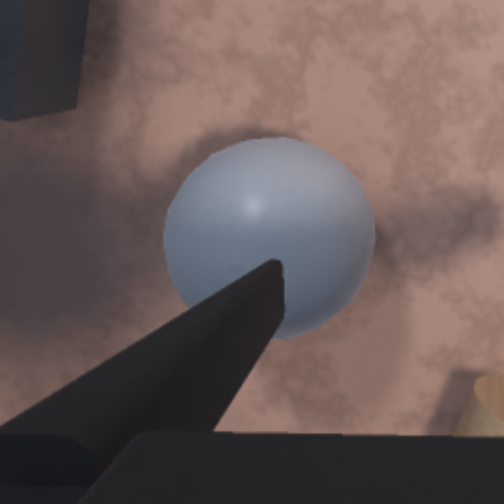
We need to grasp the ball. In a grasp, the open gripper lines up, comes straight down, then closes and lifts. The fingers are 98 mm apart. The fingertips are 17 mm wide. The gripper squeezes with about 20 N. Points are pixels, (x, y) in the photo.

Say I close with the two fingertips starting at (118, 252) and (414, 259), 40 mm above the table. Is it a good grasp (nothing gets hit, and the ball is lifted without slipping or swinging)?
Yes.
